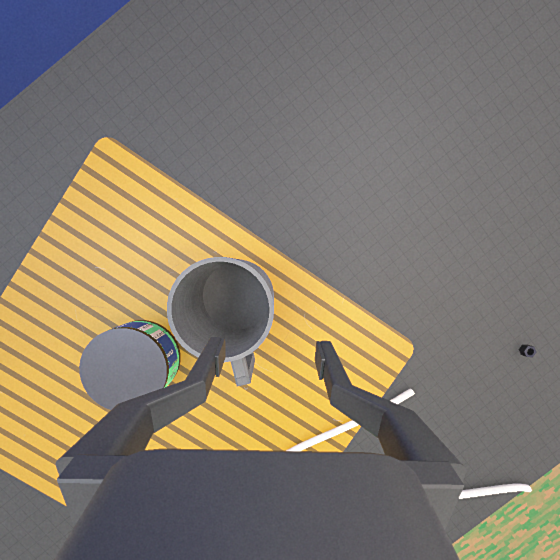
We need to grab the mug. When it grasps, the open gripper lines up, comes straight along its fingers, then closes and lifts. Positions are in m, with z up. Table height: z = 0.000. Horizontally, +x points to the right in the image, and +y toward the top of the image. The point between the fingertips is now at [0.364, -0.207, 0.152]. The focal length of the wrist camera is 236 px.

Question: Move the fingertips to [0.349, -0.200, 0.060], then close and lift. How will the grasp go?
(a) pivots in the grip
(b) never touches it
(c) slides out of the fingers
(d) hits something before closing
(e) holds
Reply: e

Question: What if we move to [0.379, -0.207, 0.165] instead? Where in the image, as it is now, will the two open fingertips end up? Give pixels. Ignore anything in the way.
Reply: [253, 357] and [354, 360]

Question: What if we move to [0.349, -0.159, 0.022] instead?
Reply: [235, 256] and [278, 258]
